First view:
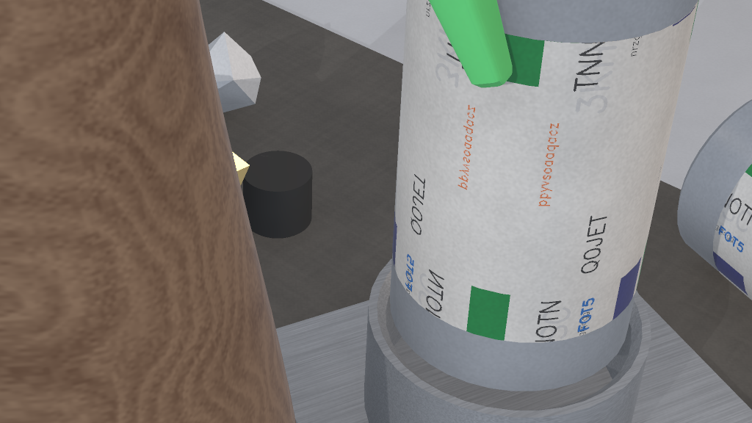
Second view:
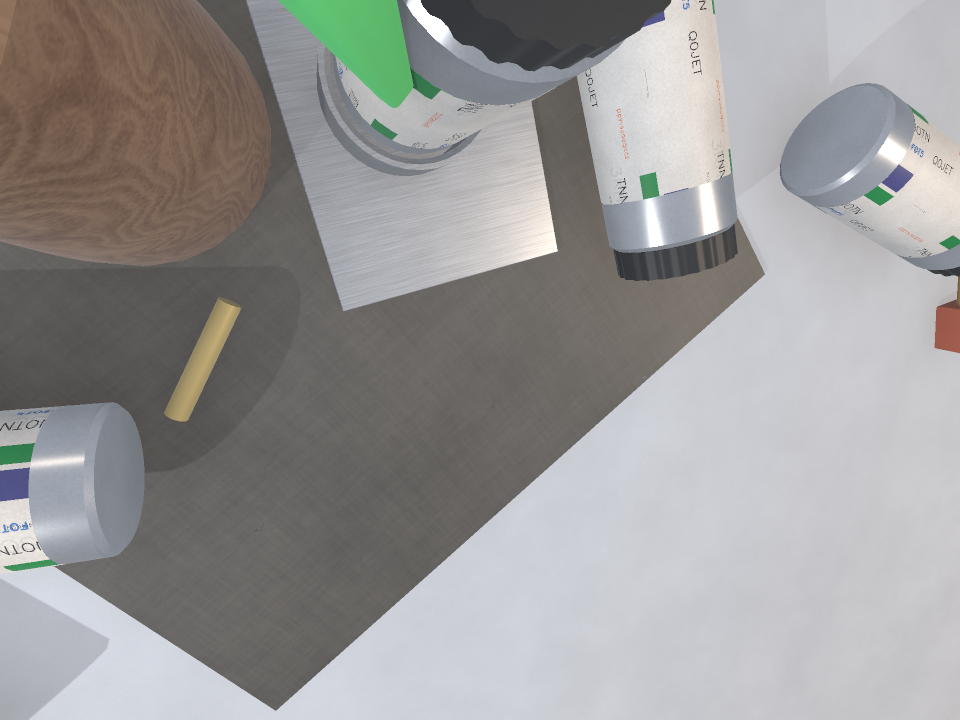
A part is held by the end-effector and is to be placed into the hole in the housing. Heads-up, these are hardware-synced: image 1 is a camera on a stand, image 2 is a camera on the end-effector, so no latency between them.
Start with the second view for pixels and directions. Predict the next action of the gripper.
It's lined up and straight, so push it straight in.
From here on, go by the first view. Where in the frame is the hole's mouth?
[509, 313]
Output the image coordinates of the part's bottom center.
[507, 311]
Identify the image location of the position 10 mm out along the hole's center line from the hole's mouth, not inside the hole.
[513, 278]
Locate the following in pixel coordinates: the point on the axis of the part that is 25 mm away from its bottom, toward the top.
[519, 223]
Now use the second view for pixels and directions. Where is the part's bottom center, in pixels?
[413, 72]
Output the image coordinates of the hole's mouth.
[413, 73]
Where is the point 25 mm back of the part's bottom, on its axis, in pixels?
[428, 50]
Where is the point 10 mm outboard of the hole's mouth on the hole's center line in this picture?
[419, 65]
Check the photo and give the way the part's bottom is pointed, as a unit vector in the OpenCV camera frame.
[-0.30, -0.23, 0.92]
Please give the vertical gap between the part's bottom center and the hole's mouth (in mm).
0.3
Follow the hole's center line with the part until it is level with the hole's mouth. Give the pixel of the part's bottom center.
[413, 72]
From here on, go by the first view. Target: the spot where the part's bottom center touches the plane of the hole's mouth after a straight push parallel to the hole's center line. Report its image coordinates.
[507, 312]
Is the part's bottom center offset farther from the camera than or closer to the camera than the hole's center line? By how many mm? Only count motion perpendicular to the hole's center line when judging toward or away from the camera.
0.0 mm
